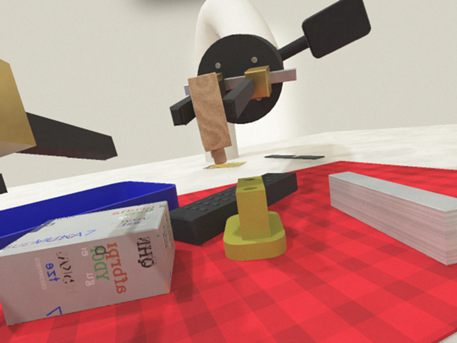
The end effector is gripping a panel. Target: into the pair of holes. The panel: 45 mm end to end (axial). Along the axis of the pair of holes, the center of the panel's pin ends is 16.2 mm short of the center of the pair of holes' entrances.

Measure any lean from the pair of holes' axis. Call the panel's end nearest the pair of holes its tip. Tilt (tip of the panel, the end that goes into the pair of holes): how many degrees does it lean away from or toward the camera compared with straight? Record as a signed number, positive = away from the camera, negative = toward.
3°

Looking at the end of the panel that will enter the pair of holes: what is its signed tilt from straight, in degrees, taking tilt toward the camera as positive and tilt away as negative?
-3°

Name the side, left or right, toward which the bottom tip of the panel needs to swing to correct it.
left

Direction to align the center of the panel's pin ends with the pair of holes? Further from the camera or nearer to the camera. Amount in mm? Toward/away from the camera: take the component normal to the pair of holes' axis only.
Can't tell exactly from this view: probably between 4 mm nearer and 9 mm further. A closer look or another angle would help.

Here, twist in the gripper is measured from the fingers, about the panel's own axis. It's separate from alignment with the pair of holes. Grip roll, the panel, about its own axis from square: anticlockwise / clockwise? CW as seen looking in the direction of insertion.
anticlockwise

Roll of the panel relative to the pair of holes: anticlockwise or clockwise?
anticlockwise

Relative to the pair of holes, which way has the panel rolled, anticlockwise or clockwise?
anticlockwise
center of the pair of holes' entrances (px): (249, 183)
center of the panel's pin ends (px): (219, 159)
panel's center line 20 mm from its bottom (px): (211, 125)
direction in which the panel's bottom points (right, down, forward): [0.22, 0.96, 0.19]
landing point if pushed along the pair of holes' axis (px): (222, 187)
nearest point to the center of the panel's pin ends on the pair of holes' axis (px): (246, 156)
